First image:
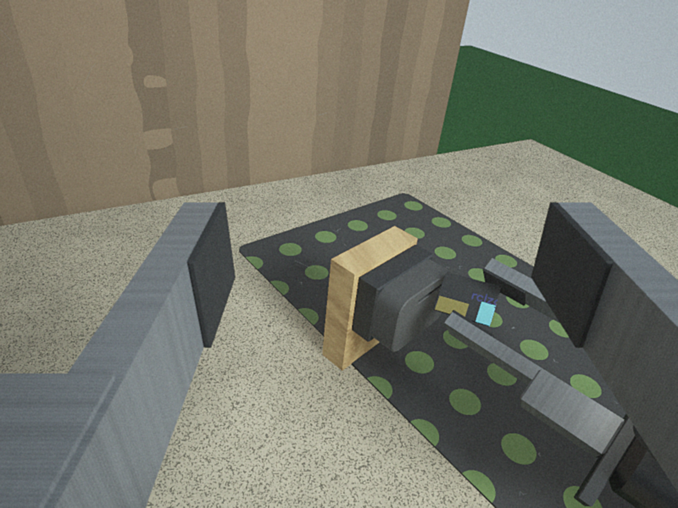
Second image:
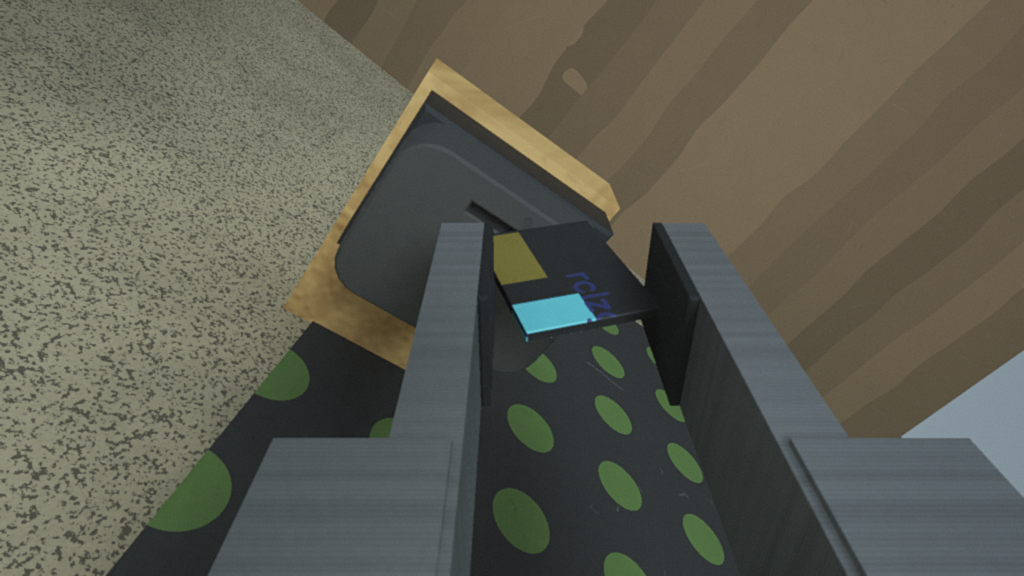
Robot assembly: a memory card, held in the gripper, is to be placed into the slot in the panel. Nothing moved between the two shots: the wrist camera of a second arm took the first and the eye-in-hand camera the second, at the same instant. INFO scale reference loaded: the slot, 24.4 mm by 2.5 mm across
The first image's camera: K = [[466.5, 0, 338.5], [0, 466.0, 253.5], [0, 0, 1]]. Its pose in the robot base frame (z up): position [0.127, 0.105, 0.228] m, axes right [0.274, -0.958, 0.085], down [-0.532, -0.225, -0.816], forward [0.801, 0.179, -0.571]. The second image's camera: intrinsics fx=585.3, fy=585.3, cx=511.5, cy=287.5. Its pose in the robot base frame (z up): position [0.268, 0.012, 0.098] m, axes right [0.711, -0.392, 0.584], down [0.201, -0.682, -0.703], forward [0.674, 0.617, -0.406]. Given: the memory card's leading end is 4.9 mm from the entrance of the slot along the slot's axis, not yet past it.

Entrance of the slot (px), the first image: (430, 293)
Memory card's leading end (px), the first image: (439, 290)
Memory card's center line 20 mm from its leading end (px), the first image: (474, 300)
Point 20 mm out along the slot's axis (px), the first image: (459, 310)
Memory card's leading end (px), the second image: (532, 232)
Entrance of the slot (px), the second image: (515, 237)
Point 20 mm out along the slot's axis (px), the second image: (517, 283)
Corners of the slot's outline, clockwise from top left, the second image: (472, 202), (563, 262), (556, 270), (465, 211)
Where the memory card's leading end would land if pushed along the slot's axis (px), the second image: (531, 222)
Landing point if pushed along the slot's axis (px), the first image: (432, 286)

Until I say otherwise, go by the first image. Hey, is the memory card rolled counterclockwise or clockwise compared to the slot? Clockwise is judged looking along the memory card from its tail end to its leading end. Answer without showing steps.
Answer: Counterclockwise

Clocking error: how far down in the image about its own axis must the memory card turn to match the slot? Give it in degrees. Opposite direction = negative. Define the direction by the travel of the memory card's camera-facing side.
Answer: -35.7

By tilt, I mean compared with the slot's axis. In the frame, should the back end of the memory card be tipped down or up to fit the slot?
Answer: down

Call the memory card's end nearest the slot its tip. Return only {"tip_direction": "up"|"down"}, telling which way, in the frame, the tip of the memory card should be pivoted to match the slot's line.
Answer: {"tip_direction": "up"}

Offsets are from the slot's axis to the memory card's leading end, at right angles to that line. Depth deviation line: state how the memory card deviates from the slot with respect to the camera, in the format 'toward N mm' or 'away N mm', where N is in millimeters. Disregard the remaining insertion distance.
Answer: toward 3 mm

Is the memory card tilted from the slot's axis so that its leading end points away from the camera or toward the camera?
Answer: Toward

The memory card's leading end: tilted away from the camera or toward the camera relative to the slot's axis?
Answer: Toward

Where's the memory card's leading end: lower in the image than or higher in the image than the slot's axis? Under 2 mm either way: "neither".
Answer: Higher

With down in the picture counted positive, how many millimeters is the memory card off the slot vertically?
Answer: -4 mm

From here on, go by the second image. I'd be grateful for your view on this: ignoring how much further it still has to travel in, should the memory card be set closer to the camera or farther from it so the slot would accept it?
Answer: farther
